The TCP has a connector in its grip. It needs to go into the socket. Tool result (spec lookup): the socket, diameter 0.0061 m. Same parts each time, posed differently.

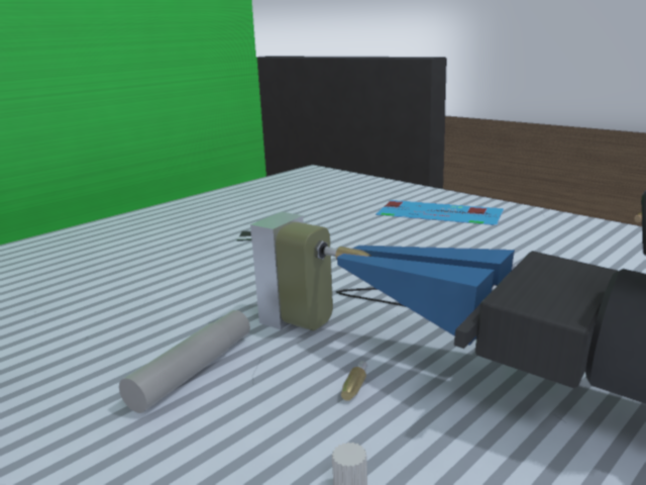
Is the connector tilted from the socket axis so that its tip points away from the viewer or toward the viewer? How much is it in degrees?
0°

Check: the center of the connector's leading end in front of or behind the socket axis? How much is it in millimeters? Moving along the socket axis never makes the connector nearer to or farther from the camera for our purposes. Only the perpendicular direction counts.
0 mm

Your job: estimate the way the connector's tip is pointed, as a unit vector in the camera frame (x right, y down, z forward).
[-0.83, -0.16, 0.54]

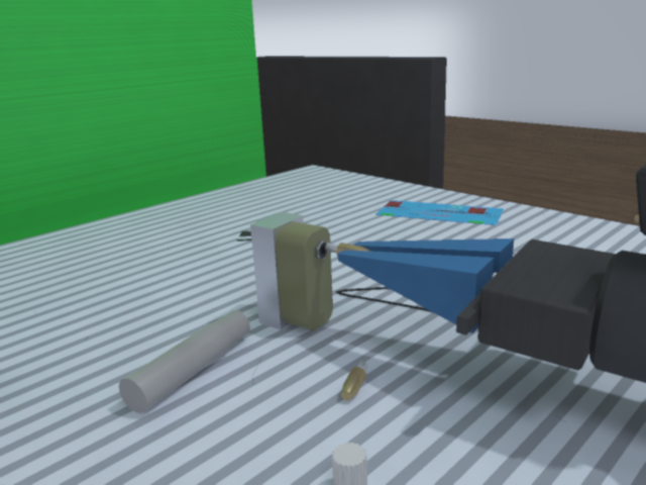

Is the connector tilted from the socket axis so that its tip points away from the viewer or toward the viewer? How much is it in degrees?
1° away

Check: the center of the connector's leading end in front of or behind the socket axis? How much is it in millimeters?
2 mm behind

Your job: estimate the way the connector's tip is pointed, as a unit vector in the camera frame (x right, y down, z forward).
[-0.81, -0.17, 0.56]

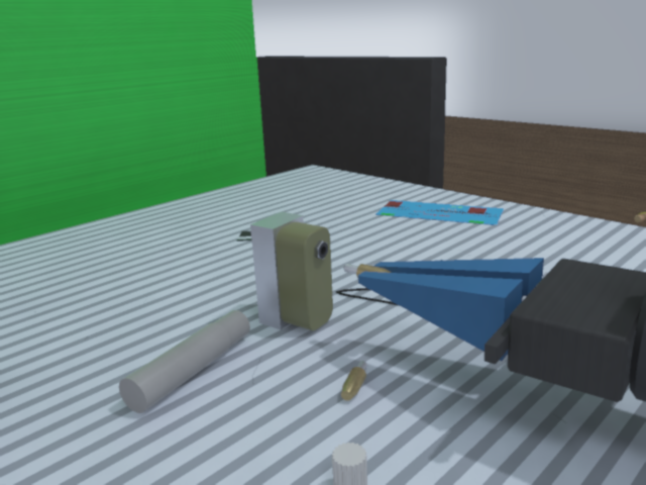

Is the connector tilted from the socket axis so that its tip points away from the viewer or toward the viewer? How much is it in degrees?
2° toward

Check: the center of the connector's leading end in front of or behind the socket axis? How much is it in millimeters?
3 mm in front

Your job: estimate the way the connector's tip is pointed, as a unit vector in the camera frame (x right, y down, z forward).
[-0.85, -0.18, 0.50]

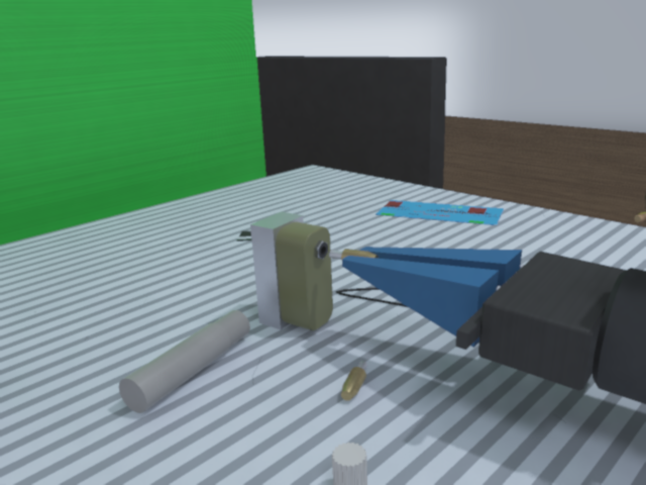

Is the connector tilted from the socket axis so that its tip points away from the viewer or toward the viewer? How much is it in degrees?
2° toward

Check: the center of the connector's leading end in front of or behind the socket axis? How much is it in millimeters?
0 mm

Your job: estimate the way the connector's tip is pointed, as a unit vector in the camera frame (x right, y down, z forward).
[-0.86, -0.11, 0.51]

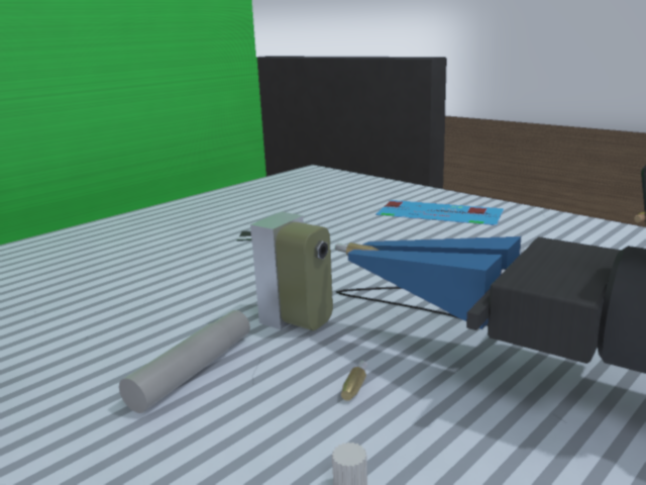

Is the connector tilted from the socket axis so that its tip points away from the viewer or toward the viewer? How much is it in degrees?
0°

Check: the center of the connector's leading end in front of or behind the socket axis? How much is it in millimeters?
10 mm behind

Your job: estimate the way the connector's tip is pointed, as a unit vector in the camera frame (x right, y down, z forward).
[-0.83, -0.17, 0.54]

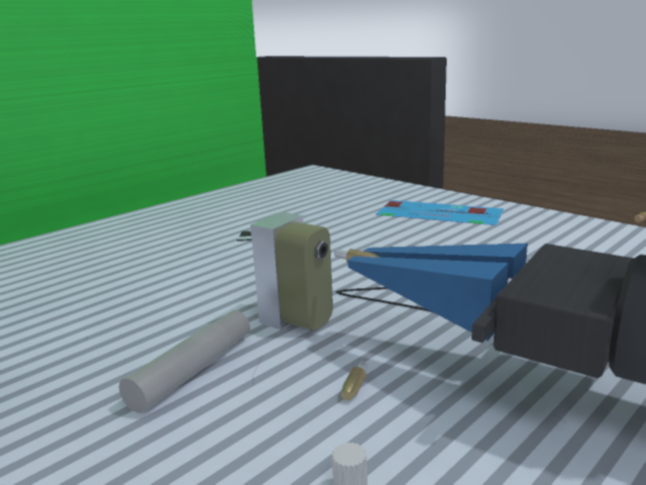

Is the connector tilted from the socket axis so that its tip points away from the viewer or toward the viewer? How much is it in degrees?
0°

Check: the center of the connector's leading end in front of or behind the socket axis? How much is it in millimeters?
0 mm

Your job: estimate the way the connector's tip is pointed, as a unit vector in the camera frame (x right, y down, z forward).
[-0.83, -0.17, 0.54]

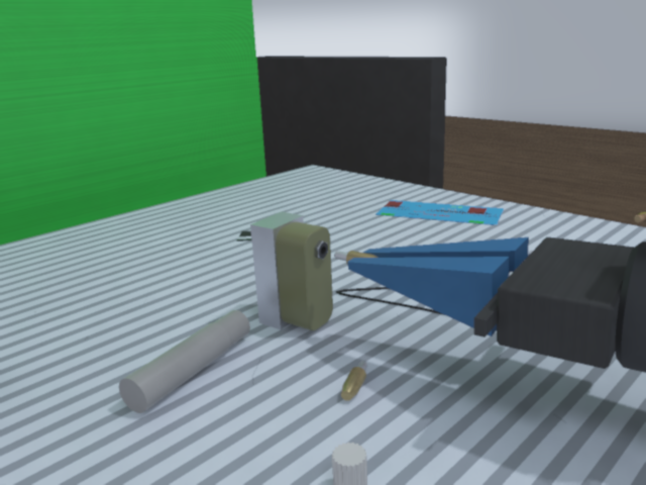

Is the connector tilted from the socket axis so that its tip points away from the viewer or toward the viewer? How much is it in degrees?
0°

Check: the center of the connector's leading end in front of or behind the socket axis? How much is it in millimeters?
3 mm in front

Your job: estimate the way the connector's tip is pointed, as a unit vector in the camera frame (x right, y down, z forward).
[-0.83, -0.17, 0.54]

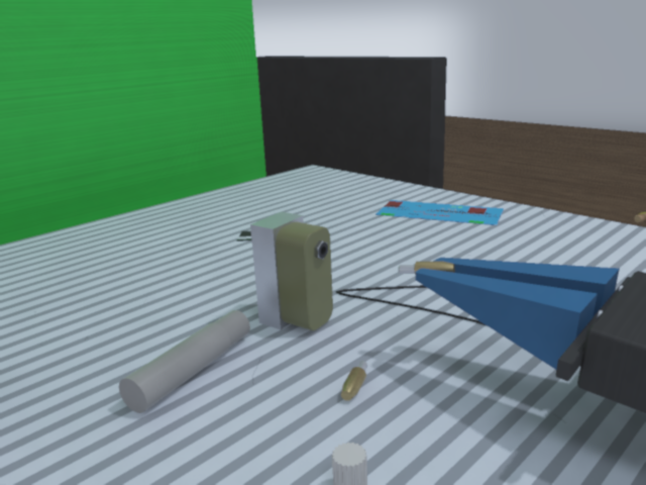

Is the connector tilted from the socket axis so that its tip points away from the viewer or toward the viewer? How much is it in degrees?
9° toward

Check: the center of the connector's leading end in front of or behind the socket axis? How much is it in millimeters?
1 mm behind

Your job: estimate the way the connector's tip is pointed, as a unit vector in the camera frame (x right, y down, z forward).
[-0.92, 0.02, 0.38]
